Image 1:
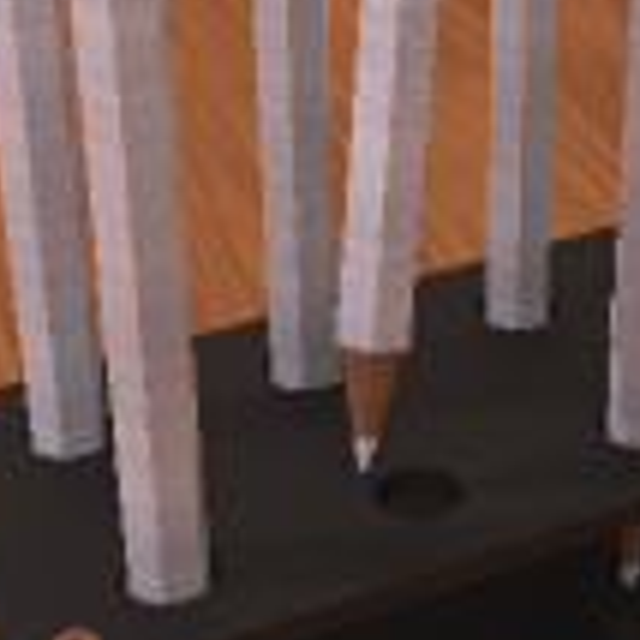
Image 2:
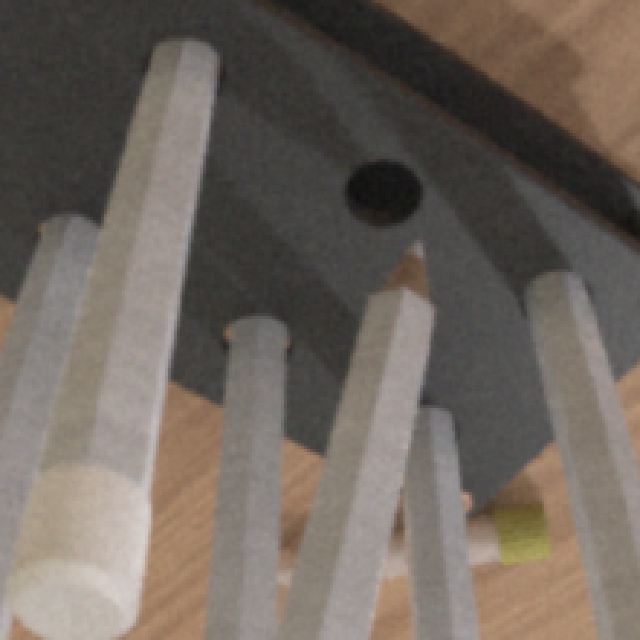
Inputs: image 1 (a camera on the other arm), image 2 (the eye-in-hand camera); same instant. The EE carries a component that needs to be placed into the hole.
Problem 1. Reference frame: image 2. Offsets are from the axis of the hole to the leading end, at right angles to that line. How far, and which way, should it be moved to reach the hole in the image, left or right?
4.1 mm left

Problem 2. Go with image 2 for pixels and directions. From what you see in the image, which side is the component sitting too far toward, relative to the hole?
The right

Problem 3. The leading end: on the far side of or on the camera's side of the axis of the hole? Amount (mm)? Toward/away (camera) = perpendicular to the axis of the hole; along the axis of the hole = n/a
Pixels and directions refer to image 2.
5.9 mm to the far side

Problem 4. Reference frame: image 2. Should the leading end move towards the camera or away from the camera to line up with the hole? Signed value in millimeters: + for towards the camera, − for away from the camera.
+5.9

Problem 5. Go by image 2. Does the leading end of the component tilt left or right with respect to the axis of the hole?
right

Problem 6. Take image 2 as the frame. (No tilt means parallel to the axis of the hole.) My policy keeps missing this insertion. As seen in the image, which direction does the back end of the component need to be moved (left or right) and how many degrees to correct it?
Right, 11 degrees
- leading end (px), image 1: (363, 467)
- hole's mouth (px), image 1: (418, 493)
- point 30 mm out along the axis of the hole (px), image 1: (417, 294)
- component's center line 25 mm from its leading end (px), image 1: (378, 284)
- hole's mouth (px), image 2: (383, 194)
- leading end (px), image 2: (417, 244)
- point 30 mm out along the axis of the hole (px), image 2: (394, 316)
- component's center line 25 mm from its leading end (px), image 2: (392, 349)
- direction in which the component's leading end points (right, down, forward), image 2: [0.19, -0.65, 0.74]
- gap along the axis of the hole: 5.4 mm
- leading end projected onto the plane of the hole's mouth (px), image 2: (414, 224)
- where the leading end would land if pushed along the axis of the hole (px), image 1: (364, 502)

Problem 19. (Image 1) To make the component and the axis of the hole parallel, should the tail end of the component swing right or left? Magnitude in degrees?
5° left
